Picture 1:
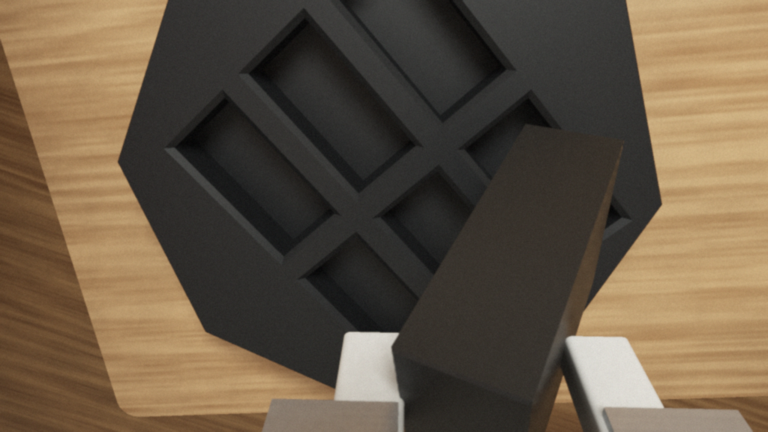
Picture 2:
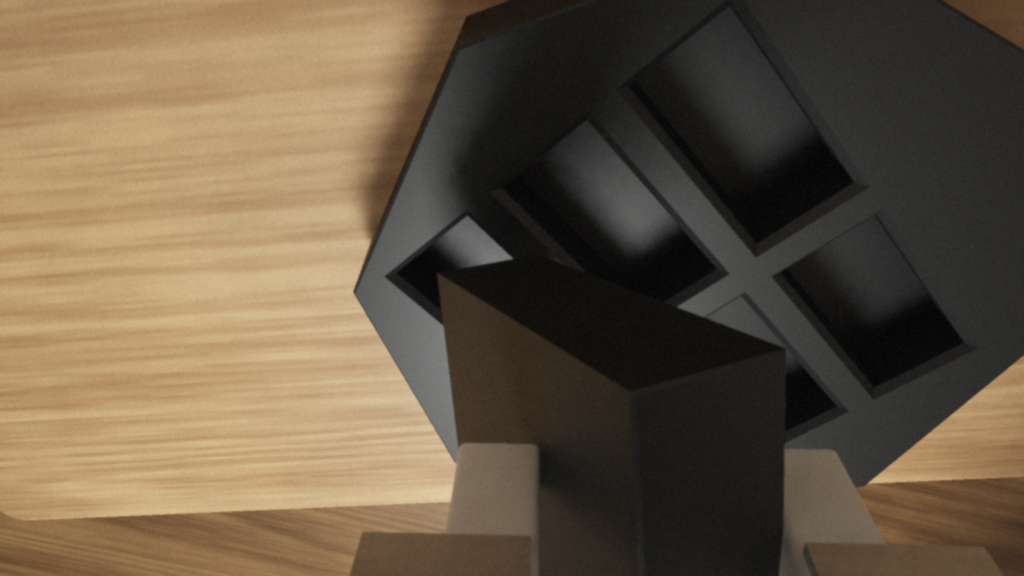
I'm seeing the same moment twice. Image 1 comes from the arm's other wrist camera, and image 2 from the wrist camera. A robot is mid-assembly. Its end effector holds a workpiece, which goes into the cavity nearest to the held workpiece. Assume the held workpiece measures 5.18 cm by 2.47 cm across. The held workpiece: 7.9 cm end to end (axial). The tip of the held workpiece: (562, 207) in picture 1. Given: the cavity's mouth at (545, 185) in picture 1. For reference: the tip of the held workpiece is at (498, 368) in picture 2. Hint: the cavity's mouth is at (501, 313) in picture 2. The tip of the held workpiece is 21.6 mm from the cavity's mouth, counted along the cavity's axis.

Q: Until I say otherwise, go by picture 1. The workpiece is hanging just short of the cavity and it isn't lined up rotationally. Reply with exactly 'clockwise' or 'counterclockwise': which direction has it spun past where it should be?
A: clockwise
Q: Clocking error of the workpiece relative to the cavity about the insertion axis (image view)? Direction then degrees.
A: CW 41 deg
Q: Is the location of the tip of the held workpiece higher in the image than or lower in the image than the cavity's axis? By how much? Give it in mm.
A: 0 mm
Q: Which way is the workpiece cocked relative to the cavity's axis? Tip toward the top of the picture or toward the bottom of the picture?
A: up
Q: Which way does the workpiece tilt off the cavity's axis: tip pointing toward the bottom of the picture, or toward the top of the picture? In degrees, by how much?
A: 21° up
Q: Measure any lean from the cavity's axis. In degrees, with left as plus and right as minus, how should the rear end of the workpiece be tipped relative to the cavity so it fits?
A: -25°
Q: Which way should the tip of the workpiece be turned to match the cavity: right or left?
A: Left
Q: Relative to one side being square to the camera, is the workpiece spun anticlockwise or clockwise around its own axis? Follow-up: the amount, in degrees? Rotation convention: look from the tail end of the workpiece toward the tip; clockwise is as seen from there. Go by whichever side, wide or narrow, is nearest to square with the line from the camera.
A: 11° anticlockwise
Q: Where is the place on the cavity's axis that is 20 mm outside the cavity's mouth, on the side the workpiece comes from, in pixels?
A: (561, 205)
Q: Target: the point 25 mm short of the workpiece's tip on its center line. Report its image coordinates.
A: (537, 264)
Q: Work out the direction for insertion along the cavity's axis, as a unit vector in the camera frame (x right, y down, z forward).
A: [0.06, -0.34, 0.94]
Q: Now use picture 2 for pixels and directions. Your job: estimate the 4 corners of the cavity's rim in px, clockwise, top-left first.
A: (395, 277), (466, 219), (601, 346), (530, 391)
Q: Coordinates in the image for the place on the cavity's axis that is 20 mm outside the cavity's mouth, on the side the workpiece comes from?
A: (498, 364)
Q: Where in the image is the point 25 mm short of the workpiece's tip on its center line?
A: (544, 405)
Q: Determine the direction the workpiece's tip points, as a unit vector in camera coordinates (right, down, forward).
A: [-0.40, -0.21, 0.89]
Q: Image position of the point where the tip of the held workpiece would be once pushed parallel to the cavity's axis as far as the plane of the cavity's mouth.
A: (501, 312)
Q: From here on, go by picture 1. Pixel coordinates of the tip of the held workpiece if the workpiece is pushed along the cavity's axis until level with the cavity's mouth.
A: (545, 185)
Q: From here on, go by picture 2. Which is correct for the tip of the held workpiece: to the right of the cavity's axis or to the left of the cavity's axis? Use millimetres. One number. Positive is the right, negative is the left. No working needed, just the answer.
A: 0
